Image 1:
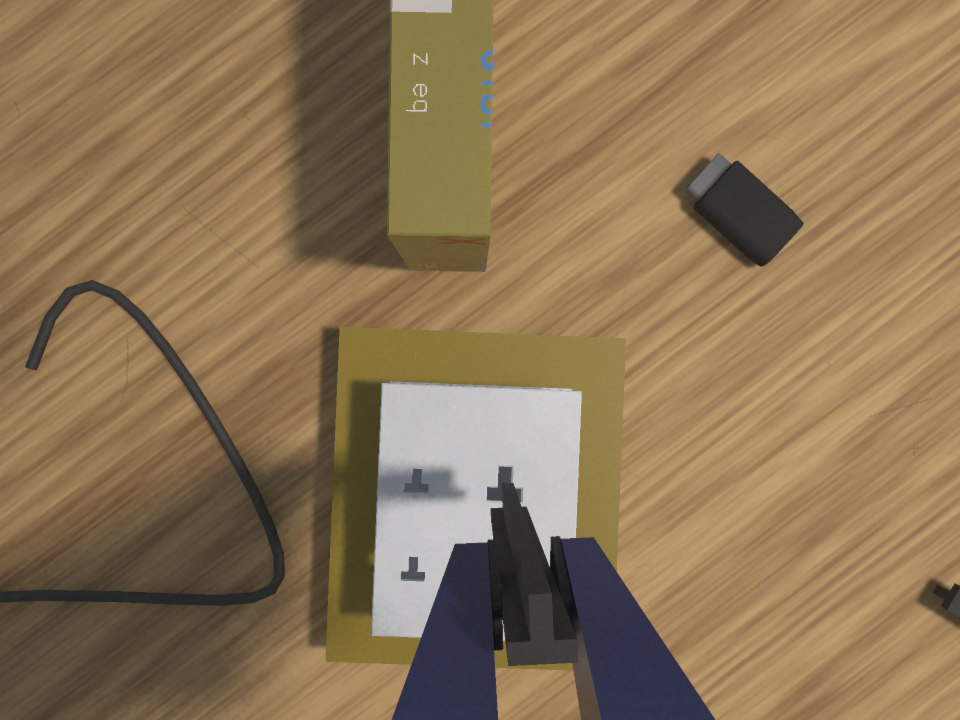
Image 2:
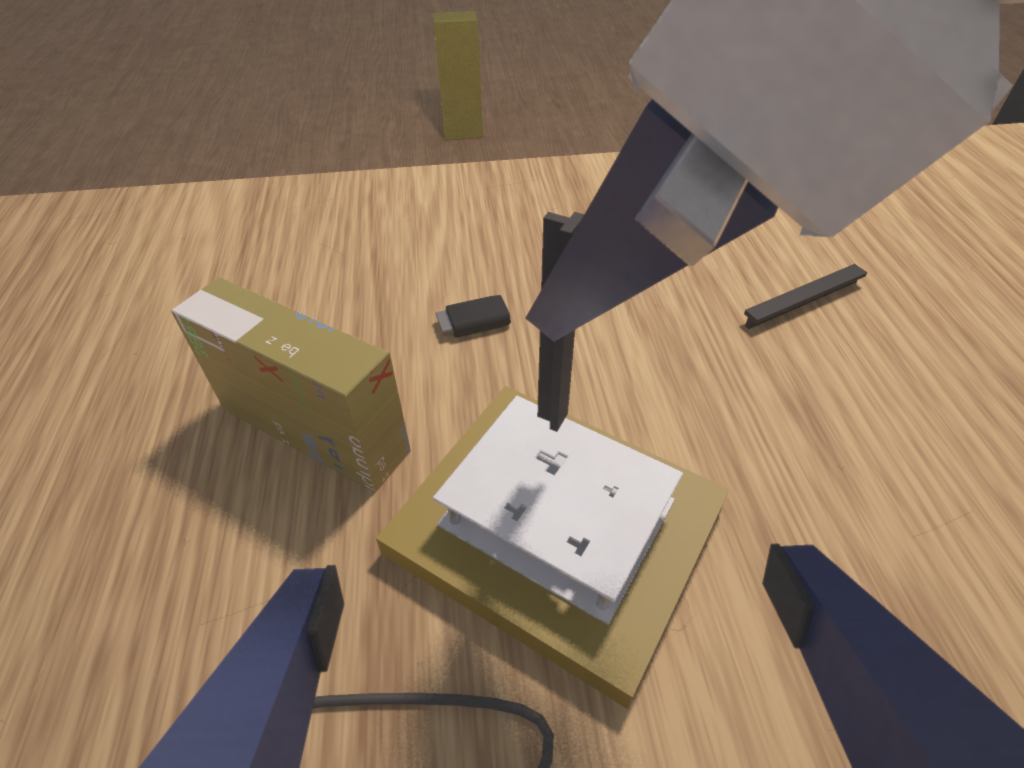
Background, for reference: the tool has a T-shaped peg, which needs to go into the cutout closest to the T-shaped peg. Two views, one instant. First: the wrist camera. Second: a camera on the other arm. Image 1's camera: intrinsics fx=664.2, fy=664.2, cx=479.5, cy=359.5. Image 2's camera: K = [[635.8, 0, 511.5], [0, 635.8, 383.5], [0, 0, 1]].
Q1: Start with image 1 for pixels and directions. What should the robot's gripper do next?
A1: Roll the T-shaped peg 5 deg clockwise, as seen from its rear end. Then guide it straight in.
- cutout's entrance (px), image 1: (504, 484)
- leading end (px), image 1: (508, 501)
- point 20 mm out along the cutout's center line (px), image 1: (507, 496)
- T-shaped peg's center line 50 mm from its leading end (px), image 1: (521, 551)
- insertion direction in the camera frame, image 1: [-0.01, 0.01, 1.00]
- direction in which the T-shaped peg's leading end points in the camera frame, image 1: [-0.01, 0.01, 1.00]
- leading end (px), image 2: (550, 418)
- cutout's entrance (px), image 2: (549, 459)
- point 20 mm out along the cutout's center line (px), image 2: (551, 430)
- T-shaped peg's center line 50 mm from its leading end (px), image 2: (556, 323)
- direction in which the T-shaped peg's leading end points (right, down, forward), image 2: [0.01, 0.67, 0.74]
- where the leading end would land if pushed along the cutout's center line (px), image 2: (548, 460)
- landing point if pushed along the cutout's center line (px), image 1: (503, 483)
